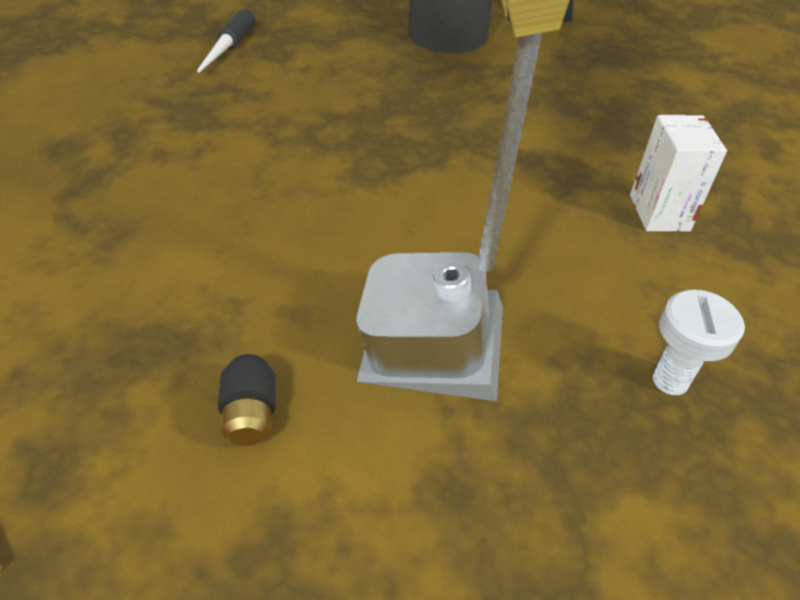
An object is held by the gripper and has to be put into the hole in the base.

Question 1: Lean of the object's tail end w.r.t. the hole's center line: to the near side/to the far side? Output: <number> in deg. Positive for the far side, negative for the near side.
0
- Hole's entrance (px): [451, 274]
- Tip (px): [485, 266]
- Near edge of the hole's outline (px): [451, 280]
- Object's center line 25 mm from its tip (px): [494, 218]
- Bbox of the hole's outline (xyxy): [442, 268, 460, 280]
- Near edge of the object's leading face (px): [486, 271]
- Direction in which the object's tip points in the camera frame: [-0.06, 0.71, 0.70]
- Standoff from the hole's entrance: 0.9 mm
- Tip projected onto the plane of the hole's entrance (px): [485, 267]
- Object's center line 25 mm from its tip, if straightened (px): [481, 219]
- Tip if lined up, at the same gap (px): [451, 272]
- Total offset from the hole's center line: 14.7 mm
